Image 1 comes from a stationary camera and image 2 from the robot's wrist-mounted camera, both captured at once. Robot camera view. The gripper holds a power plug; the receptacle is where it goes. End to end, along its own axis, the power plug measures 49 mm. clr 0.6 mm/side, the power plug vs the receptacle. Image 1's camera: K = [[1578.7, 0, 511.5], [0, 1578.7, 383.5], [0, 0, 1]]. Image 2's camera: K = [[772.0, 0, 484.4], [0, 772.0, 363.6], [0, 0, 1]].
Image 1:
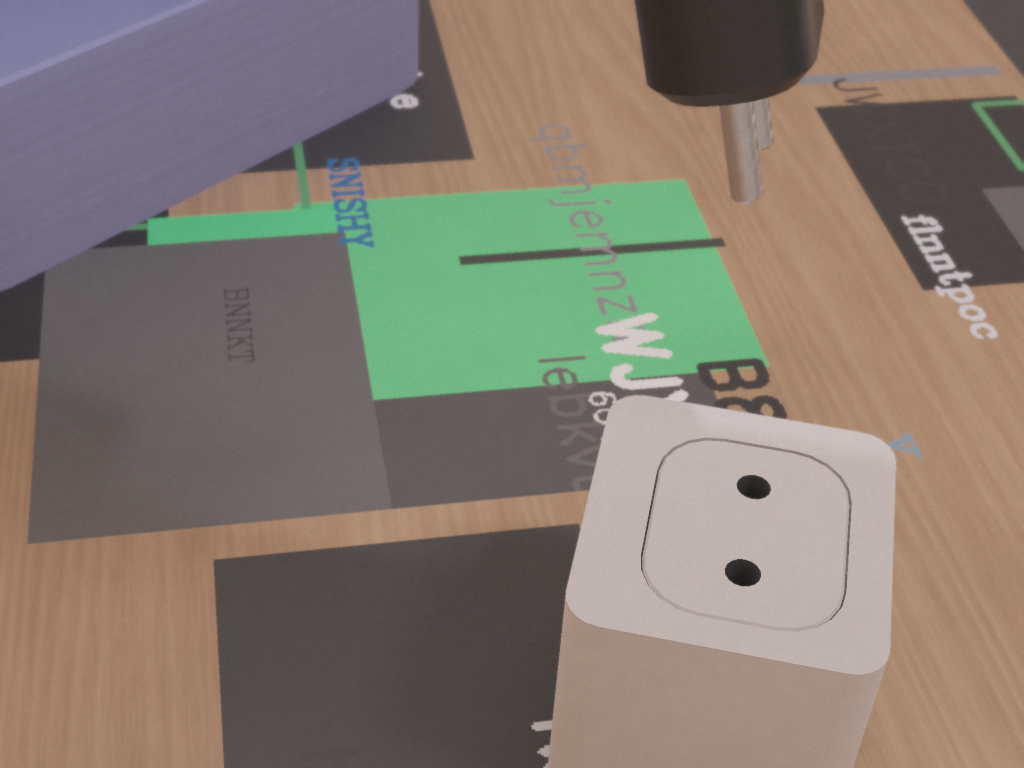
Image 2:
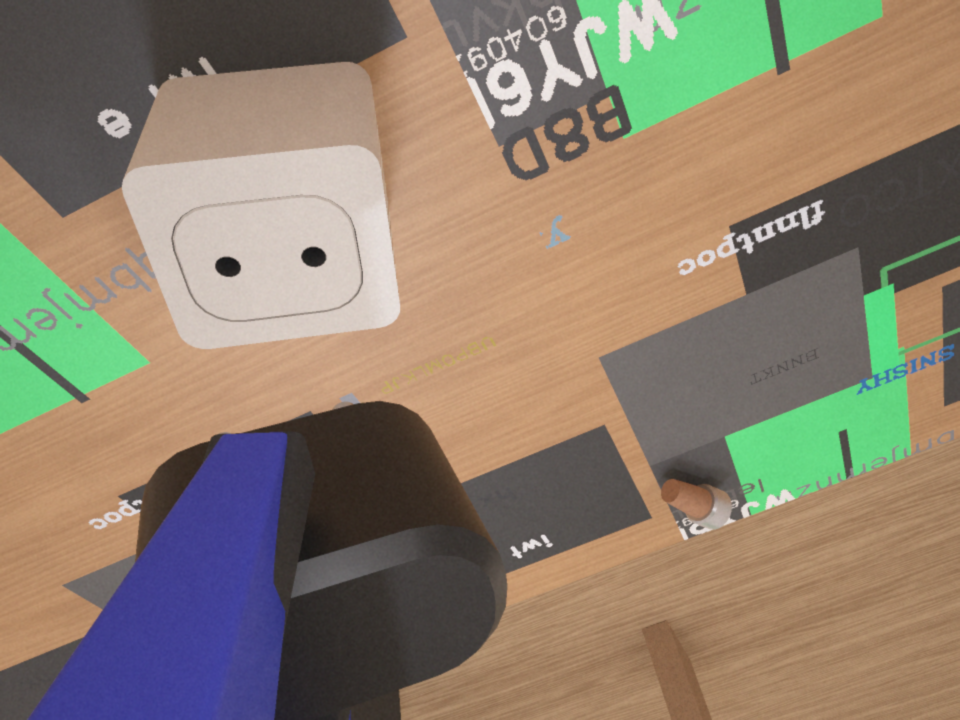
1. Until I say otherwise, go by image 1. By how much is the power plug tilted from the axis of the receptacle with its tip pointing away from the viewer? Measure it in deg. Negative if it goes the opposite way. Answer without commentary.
-11
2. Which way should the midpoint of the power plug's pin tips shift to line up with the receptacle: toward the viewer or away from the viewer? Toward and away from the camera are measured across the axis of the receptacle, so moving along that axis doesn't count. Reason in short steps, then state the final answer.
Image 1: tip at x=753, y=171, receptacle at x=748, y=528
Image 2: tip at x=285, y=427, receptacle at x=271, y=261
Let g be the gap along the axis, d the offset away from image 1's camera, and s the offset to the right in image 1
s ≈ -9.2 mm
In image 1 it looks 47.6 mm out along the axis: 0.7 g + 0.71 d + 0.02 s = 47.6
In image 2 it looks 4.5 mm across the axis (right is positive): 0.97 d + 0.25 s = 4.5
Solving: g = 61.2 mm, d = 7.0 mm
=> toward
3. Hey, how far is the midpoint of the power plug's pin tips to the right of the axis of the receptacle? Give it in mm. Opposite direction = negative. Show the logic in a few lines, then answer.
Tip at x=753, y=171, receptacle at x=748, y=528
Gap along the axis ≈ 61.0 mm
Pushed straight in, it lands at x=697, y=486
Its miss has a component of 58.0 px to the left
Scale that way ≈ 6.32 px/mm
Offset = 58.0 / 6.32 = 9.2 mm
=> -9.2
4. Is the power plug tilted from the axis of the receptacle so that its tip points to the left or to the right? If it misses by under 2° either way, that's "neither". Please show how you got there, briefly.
Tip at x=753, y=171
20 mm back along its center line: x=736, y=28
If it were straight, that would be at x=776, y=41
The difference has a component of 42.9 px to the left
At about 7.78 px/mm, that's 42.9 / 7.78 = 5.5 mm
Its rear end leans asin(5.5 / 20) = 16° that way, so its tip points to the right
=> right
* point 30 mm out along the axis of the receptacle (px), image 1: x=778, y=386
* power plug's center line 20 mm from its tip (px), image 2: x=300, y=496
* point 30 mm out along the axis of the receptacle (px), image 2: x=263, y=348
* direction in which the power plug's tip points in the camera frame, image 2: [-0.32, -0.40, 0.86]
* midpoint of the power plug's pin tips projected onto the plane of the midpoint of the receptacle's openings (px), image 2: x=296, y=223
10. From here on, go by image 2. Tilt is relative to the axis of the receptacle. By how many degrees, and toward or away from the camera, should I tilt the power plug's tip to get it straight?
18 degrees, toward the camera.
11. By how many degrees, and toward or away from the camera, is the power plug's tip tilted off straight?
18 degrees, away from the camera.
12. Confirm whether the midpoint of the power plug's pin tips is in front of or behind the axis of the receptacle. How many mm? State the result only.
10.6 mm in front
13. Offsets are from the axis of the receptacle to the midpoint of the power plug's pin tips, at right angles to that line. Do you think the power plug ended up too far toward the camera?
Yes
